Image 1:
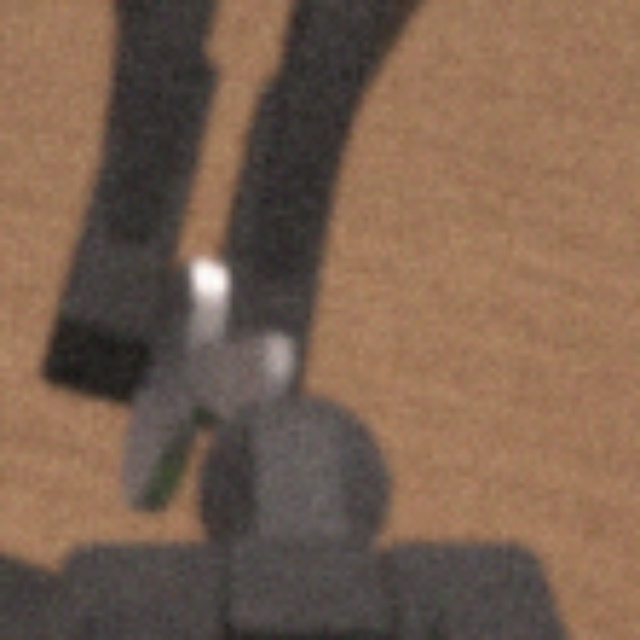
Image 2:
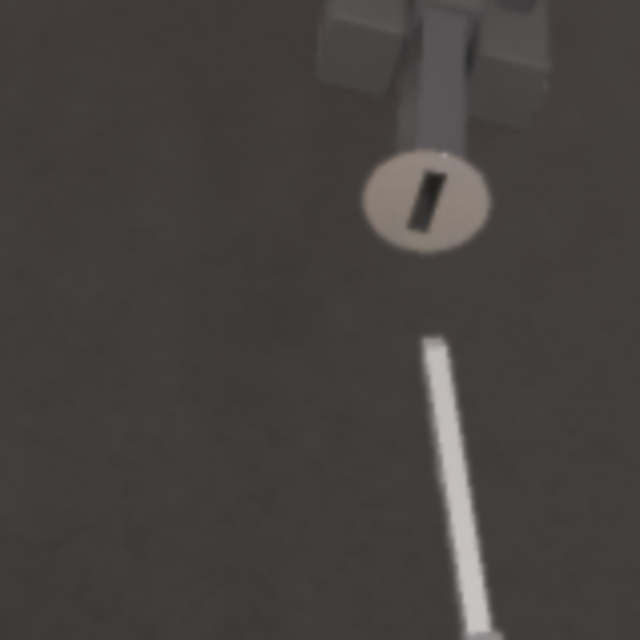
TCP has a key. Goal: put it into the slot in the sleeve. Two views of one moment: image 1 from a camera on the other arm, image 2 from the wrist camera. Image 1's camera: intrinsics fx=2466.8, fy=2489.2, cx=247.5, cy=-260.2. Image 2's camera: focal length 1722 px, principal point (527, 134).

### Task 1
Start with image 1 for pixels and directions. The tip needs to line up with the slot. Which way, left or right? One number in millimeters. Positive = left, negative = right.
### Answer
-0.9

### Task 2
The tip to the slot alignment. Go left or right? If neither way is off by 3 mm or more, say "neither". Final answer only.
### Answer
neither

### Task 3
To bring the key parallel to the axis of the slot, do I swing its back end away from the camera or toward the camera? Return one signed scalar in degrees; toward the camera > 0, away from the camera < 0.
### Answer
14

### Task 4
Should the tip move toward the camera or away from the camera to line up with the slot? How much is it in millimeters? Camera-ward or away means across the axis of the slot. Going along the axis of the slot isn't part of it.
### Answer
0.9 mm away

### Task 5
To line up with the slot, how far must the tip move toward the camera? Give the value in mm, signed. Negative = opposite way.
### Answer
-0.9

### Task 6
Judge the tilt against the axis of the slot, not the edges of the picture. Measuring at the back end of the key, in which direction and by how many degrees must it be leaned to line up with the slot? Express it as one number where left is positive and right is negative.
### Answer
-14°

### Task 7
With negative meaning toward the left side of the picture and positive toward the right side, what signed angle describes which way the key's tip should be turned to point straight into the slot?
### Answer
-14°

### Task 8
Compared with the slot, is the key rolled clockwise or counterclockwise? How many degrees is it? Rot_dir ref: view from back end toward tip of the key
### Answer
15° counterclockwise

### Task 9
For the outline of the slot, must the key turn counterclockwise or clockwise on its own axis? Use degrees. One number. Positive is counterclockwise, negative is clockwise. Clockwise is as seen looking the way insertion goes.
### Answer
-15
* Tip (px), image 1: (276, 388)
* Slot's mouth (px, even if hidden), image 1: (293, 491)
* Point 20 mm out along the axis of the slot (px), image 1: (288, 415)
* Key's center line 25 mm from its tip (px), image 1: (213, 386)
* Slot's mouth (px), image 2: (426, 201)
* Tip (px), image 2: (431, 344)
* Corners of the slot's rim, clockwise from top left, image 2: (425, 169), (447, 174), (427, 233), (405, 229)
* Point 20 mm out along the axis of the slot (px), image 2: (421, 315)
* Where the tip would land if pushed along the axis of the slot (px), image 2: (436, 198)
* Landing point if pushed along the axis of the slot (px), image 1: (280, 479)
